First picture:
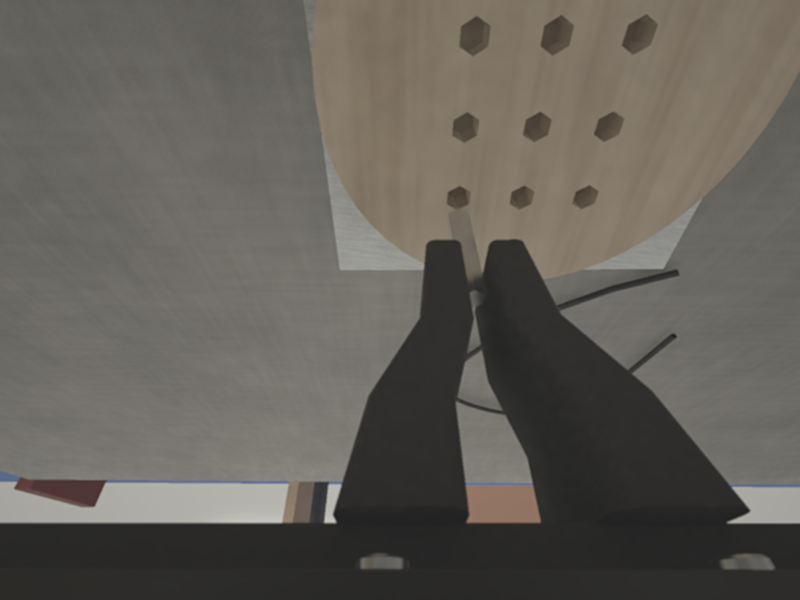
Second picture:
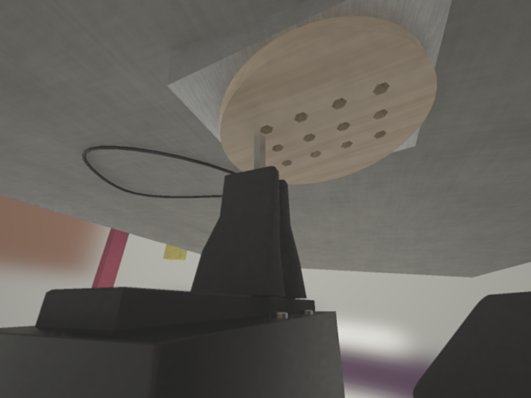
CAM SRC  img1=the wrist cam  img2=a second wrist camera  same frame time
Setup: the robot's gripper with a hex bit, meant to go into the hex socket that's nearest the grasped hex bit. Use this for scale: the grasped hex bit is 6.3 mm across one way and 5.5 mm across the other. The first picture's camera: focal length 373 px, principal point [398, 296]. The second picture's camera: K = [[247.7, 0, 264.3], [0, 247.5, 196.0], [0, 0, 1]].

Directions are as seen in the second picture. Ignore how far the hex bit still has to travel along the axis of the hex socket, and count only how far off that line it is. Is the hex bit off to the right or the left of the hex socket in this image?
The left
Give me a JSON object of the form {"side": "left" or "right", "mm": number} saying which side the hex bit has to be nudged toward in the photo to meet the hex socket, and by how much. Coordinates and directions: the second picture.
{"side": "right", "mm": 3.8}
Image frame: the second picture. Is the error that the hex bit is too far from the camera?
Yes
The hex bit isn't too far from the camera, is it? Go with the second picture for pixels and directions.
Yes, it is.
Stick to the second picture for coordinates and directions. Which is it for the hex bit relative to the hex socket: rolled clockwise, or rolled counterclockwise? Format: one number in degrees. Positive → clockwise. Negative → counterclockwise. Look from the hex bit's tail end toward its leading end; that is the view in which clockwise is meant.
0
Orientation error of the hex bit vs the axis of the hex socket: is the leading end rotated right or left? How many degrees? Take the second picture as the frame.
6° right
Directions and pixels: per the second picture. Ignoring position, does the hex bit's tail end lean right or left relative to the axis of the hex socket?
left
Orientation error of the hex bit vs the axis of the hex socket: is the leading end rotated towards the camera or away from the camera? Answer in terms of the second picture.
towards
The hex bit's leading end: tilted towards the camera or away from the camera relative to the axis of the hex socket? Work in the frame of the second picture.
towards
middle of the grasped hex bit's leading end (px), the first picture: [457, 217]
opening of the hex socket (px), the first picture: [458, 198]
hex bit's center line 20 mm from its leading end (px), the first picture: [467, 267]
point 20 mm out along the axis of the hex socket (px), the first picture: [468, 237]
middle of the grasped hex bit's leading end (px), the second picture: [259, 137]
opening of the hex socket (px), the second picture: [266, 129]
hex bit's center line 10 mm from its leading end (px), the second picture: [259, 154]
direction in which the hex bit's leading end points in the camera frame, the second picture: [0.00, -0.92, 0.40]
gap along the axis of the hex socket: 3.2 mm
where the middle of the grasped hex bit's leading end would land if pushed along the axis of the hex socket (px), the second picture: [259, 132]
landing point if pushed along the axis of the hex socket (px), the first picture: [456, 211]
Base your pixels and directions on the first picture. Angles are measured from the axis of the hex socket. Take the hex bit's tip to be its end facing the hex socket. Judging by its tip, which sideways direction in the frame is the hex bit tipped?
Right
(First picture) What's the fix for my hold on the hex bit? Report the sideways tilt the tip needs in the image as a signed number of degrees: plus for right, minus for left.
-2°
